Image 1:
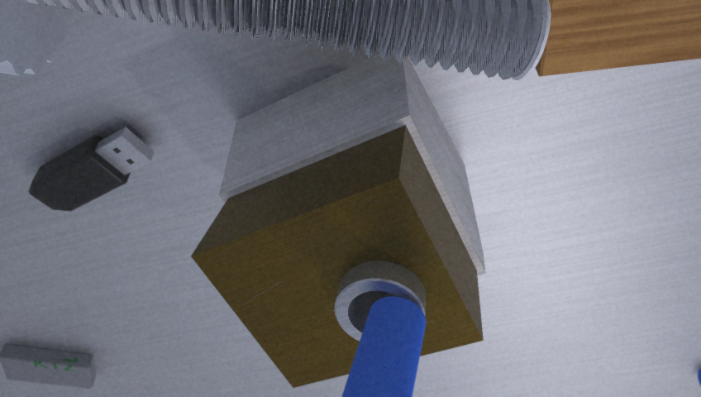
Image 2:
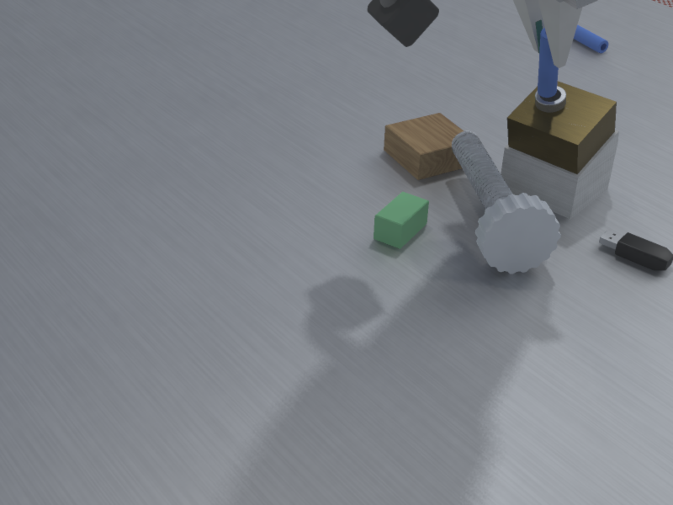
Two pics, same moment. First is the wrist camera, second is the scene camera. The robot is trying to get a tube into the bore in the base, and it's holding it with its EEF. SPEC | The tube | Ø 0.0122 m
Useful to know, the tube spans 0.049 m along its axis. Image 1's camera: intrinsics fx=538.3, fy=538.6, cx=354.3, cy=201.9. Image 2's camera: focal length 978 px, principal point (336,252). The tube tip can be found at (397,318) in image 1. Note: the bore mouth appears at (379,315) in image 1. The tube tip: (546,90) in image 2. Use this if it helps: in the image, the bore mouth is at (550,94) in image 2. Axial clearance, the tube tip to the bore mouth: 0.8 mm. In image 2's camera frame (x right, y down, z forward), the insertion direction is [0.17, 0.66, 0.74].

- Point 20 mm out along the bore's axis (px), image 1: (368,391)
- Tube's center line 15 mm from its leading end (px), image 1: (383,373)
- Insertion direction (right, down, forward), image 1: [0.13, -0.52, 0.84]
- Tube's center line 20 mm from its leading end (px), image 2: (548,68)
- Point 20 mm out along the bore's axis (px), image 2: (550,70)
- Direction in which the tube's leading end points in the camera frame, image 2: [0.12, 0.58, 0.80]
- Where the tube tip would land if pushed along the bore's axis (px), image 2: (547,91)
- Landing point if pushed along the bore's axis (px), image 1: (397,316)
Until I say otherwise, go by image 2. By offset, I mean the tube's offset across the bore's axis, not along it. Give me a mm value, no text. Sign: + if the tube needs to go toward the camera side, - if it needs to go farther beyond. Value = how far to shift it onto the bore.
3.3
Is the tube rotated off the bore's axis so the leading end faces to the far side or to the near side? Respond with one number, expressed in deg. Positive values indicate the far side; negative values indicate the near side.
5.5
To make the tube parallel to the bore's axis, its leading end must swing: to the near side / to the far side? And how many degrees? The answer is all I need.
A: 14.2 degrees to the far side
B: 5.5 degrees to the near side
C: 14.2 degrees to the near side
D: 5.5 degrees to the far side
B
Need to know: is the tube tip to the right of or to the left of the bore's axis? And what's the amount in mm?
2.2 mm left
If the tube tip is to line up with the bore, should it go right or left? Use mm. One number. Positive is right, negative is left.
2.2
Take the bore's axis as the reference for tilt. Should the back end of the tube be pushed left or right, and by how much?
Left, 3.2°
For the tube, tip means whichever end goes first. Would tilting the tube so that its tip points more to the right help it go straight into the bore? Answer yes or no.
yes
